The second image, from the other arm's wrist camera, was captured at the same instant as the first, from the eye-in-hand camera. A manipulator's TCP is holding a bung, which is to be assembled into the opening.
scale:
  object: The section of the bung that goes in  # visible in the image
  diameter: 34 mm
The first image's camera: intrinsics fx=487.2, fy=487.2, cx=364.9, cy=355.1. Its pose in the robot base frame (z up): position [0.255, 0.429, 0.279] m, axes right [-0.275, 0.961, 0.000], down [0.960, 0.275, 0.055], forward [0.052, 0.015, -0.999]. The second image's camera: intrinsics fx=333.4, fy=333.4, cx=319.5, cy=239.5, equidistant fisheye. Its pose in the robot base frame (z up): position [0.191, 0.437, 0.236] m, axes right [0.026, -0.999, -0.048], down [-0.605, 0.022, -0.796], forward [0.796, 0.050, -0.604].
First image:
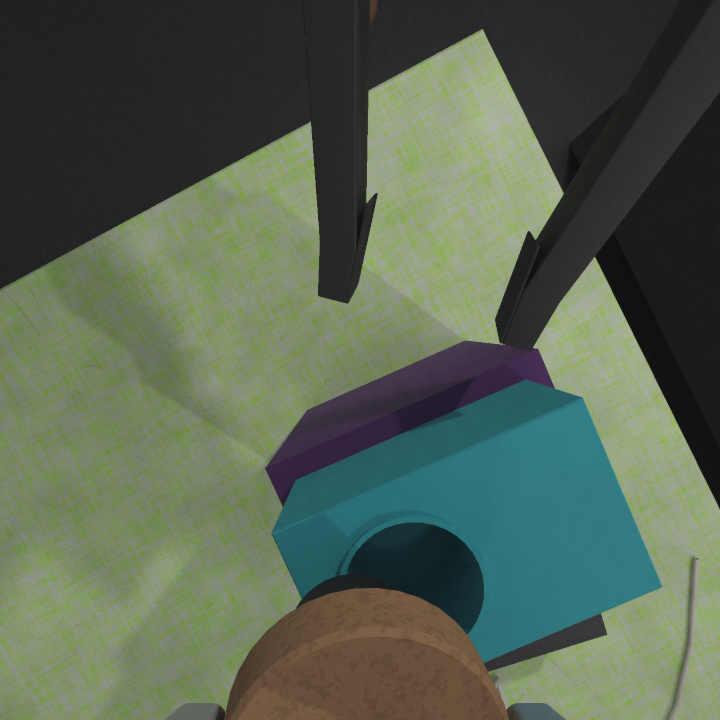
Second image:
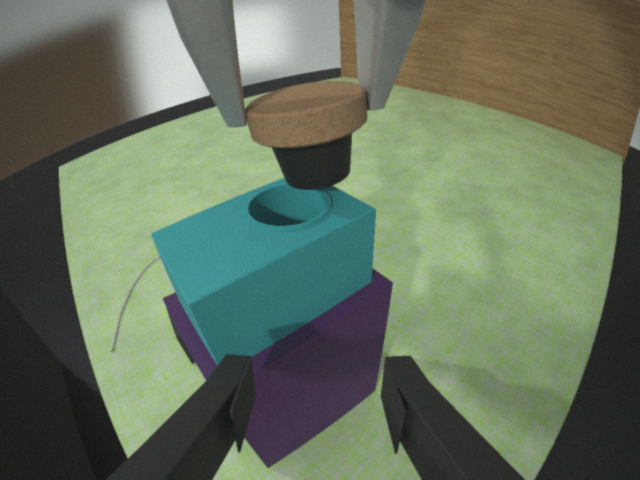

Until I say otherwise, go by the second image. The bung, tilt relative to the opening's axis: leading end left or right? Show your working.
Leading end at [317, 173]
30 mm back along its center line: [305, 107]
If it were straight, that would be at [313, 106]
The difference has a component of 8.1 px left
At about 2.53 px/mm, that's 8.1 / 2.53 = 3.2 mm
Its tail end leans asin(3.2 / 30) = 6° that way, so its leading end points right
Final answer: right
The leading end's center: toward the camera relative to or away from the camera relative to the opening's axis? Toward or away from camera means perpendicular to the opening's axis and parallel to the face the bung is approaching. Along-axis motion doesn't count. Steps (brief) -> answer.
The second image: leading end at [317, 173], opening at [287, 203]
The first image: leading end at [351, 635], opening at [413, 591]
Let g be the gap along the axis, d the offset away from the second image's camera, and s the offset to the right in the second image
s ≈ 14.0 mm
In the second image it looks 11.5 mm out along the axis: 0.86 g + 0.5 d - 0.03 s = 11.5
In the first image it looks 6.5 mm out along the axis: 0.49 g + 0.82 d - 0.3 s = 6.5
Solving: g = 9.6 mm, d = 7.3 mm
Final answer: away
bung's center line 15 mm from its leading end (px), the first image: [357, 683]
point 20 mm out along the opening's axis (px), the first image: [423, 643]
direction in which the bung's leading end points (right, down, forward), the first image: [-0.11, -0.06, 0.99]
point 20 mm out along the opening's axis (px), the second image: [282, 160]
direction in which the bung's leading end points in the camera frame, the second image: [0.15, 0.77, 0.62]
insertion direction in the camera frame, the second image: [0.05, 0.80, 0.60]
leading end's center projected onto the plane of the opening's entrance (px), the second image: [318, 191]
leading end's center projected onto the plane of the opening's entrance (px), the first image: [352, 611]
